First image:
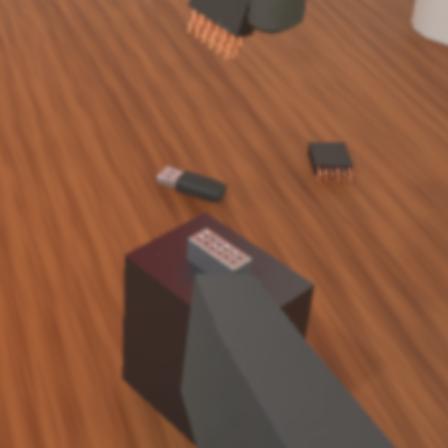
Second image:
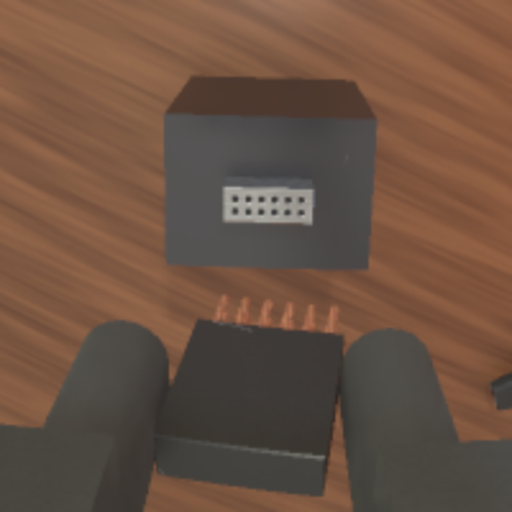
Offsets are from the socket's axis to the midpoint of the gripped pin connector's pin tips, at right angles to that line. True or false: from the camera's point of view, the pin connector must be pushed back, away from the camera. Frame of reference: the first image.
True
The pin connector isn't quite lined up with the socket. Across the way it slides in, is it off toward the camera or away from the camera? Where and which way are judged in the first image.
toward
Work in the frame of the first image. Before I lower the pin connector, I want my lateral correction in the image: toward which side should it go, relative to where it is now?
The right.
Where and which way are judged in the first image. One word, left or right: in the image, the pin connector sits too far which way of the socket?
left
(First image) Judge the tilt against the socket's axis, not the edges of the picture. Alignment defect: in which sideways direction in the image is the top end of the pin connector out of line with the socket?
Right
